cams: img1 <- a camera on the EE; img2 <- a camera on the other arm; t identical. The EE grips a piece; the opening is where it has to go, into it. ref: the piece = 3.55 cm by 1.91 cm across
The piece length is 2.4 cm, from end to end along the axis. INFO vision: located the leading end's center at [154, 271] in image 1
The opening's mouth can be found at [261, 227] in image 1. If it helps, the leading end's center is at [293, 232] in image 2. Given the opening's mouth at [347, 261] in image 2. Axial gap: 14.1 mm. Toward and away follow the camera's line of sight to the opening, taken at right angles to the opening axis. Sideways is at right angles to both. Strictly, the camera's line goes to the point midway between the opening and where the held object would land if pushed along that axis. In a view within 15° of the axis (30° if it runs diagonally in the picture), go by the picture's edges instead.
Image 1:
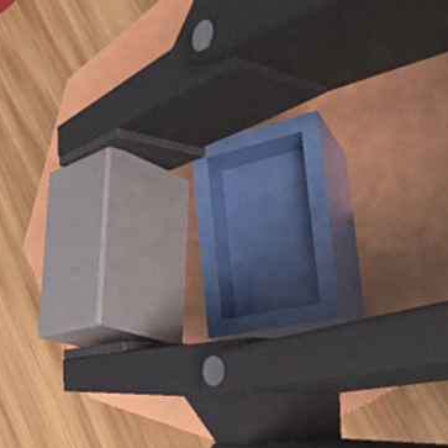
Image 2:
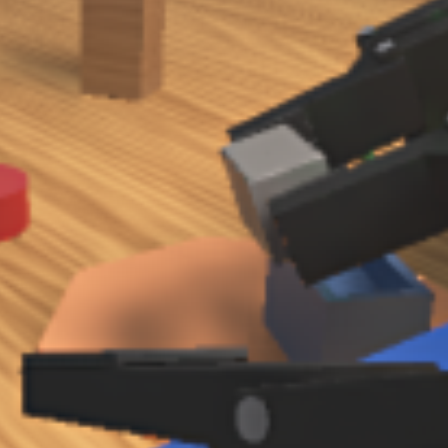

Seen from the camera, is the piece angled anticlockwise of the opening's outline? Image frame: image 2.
No

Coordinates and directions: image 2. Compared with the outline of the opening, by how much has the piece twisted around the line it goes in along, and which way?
Clockwise, 4°.

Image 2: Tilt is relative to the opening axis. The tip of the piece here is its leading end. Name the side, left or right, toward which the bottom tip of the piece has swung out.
right

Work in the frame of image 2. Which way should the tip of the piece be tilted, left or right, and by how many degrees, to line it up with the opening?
Left, 20 degrees

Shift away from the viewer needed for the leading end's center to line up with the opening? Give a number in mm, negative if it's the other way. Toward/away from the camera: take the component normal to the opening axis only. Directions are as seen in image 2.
16

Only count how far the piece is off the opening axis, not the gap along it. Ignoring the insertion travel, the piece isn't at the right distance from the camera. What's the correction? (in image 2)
Move it farther from the camera.

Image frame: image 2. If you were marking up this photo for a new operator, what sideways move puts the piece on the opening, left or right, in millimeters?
Right, 15 mm
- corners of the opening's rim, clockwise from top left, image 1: [206, 157], [301, 131], [320, 303], [222, 320]
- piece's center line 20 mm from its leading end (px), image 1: [85, 247]
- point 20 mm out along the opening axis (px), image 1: [230, 203]
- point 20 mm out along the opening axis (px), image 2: [355, 194]
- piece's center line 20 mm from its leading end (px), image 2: [271, 163]
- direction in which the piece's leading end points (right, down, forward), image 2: [0.35, 0.87, 0.35]
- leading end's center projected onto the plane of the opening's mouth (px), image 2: [288, 280]
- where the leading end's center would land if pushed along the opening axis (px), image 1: [180, 283]
